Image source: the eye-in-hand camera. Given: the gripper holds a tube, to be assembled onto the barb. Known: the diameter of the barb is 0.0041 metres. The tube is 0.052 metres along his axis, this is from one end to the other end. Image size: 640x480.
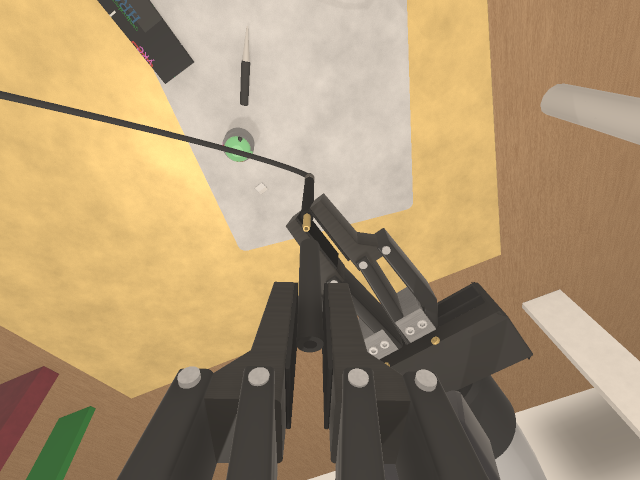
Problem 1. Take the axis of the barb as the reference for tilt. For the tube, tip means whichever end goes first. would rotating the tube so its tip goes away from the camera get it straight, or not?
yes
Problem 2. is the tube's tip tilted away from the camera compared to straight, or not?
no
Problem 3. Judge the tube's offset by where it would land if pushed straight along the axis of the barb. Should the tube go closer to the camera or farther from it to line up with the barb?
Closer
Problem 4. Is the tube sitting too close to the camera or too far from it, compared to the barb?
Too far
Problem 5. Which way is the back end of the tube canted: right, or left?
It's canted right.
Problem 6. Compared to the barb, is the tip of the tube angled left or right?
Left.
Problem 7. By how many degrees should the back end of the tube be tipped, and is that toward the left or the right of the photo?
2°, toward the left.
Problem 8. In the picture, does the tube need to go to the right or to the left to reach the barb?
It needs to go to the left.
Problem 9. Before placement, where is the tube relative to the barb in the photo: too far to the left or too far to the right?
It's too far to the right.
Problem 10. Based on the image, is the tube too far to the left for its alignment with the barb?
No
